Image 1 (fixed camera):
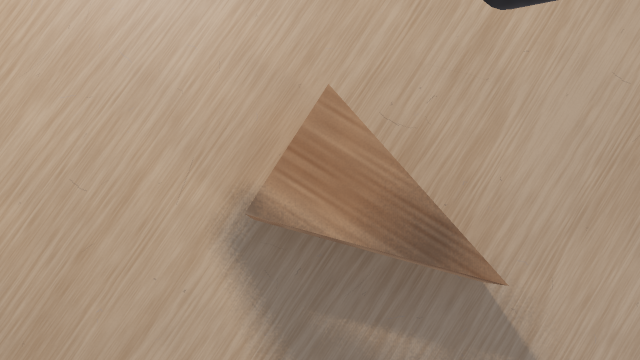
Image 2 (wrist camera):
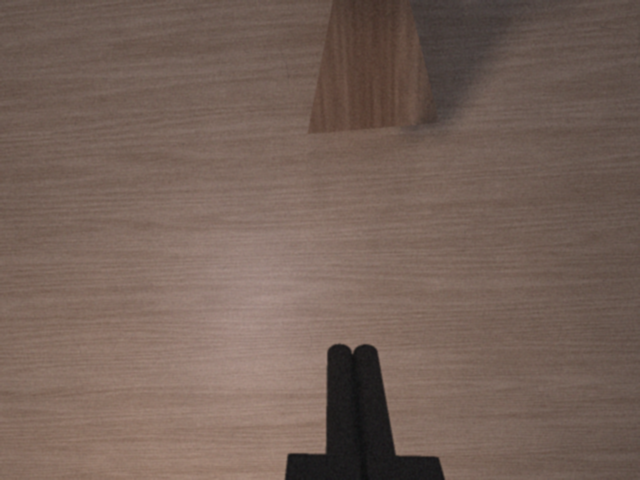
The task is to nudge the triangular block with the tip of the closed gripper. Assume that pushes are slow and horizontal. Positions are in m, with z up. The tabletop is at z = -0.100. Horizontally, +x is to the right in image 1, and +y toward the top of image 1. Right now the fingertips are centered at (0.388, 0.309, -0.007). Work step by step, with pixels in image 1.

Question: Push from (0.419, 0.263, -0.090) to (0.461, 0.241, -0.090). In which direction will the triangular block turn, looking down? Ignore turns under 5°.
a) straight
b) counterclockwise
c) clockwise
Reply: Center of mass: (356, 197)
Path: (218, 127) to (312, 175)
Looking along the push, its line passes 0.001 m left of the center of mass.
That leaves almost no lever to turn it.
Answer: a
